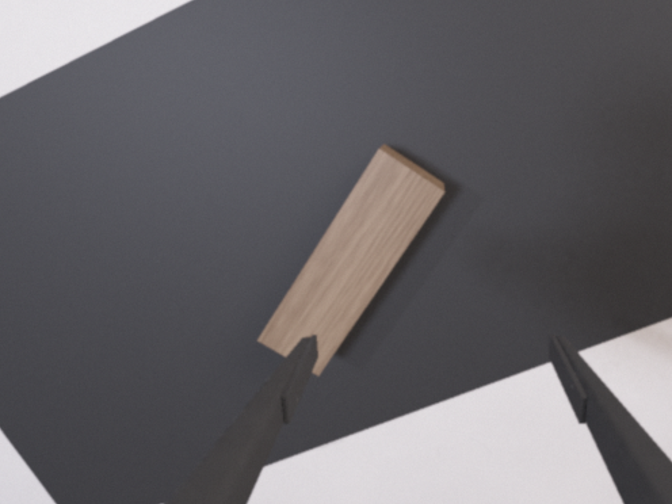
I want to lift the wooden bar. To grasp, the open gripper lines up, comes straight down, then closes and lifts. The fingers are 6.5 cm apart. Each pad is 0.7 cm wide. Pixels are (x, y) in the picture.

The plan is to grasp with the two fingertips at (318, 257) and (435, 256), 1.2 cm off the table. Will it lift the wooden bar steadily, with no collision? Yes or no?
No
